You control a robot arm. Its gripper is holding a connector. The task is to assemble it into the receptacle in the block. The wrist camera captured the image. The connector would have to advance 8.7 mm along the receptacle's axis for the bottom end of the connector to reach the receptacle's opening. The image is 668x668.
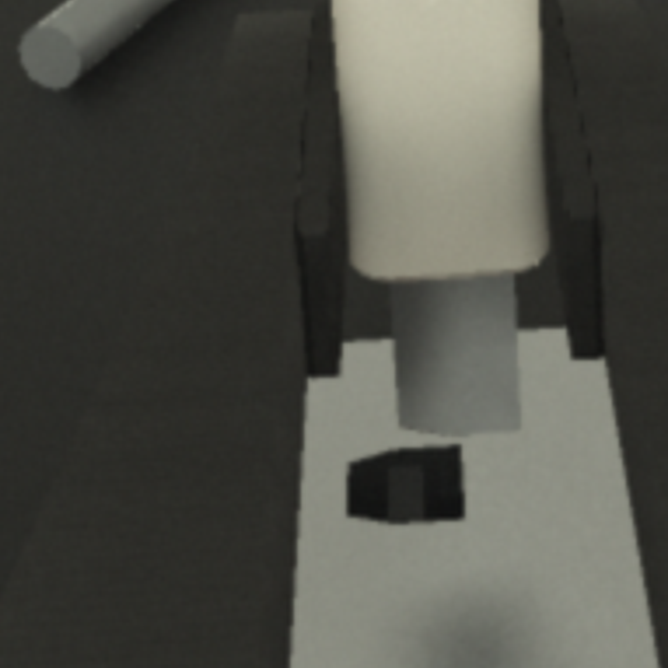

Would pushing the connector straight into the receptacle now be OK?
Not yet. Shift the connector 4 mm left and 5 mm to the far side. Then guide it straight in.

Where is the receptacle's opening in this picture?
(405, 484)

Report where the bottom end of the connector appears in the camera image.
(458, 400)

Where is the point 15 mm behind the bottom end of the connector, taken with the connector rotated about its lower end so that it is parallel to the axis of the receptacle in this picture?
(445, 176)

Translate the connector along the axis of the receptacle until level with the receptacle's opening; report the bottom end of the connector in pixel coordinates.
(465, 524)
